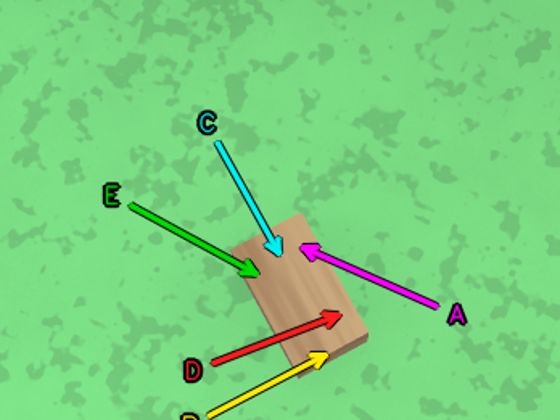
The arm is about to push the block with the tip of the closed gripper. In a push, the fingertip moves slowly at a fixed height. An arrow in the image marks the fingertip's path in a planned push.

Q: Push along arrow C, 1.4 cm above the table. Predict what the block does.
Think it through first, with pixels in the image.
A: The push goes from (217, 143) to (278, 252).
In the image, it goes mostly down.
The center of mass is at (299, 295).
The push's line passes through the center of mass.
Pushing down, through the center of mass, slides it with almost no turn.
Answer: It slides along with almost no turn.
